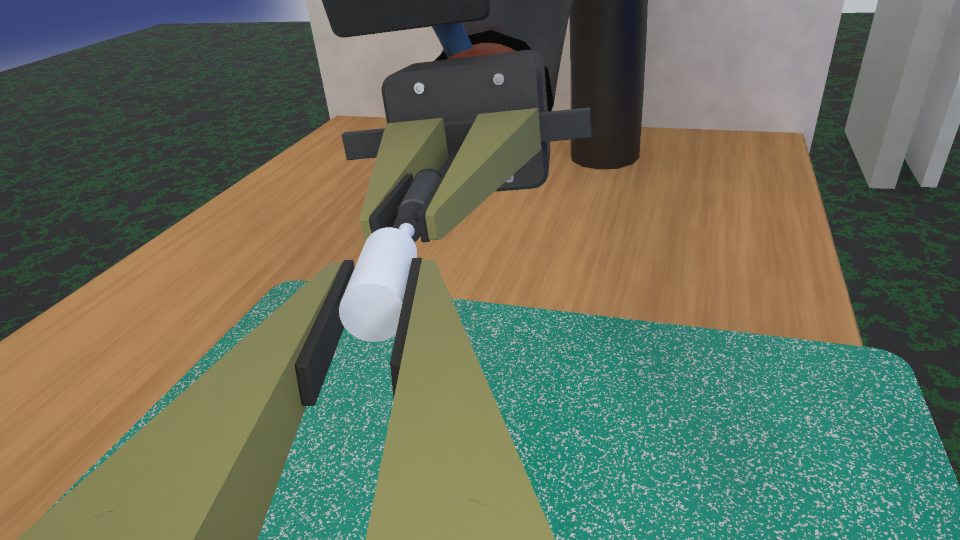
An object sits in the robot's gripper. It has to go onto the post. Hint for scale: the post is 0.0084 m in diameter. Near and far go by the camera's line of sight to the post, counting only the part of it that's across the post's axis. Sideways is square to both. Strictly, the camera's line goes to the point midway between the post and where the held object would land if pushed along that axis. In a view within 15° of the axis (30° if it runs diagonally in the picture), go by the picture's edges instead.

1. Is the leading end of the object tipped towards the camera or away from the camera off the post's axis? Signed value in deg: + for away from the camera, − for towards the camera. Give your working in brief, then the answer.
If it were straight, the object would be seen about 25° from end-on
It's seen about 23° from end-on
Its tail end leans 25 - 23 = 2° towards the camera, so its leading end points away from the camera
=> +2

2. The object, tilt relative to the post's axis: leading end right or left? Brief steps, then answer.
Leading end at (390, 252)
30 mm back along its center line: (373, 310)
If it were straight, that would be at (361, 310)
The difference has a component of 10.2 px right
At about 5.18 px/mm, that's 10.2 / 5.18 = 2.0 mm
Its tail end leans asin(2.0 / 30) = 4° that way, so its leading end points left
=> Left

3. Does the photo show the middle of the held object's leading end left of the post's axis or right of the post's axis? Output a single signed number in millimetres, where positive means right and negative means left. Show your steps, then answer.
Leading end at (390, 252), post at (401, 241)
Gap along the axis ≈ 7.1 mm
Pushed straight on, it lands at (395, 241)
Its miss has a component of 5.0 px left
Scale that way ≈ 4.05 px/mm
Offset = 5.0 / 4.05 = 1.2 mm
=> -1.2
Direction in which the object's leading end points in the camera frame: [-0.01, -0.41, 0.91]
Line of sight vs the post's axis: 24°
